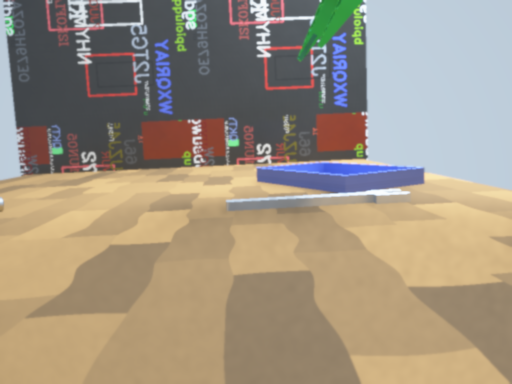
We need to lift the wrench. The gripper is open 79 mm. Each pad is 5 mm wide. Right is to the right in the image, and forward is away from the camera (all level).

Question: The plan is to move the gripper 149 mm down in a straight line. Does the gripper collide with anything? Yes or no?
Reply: Yes
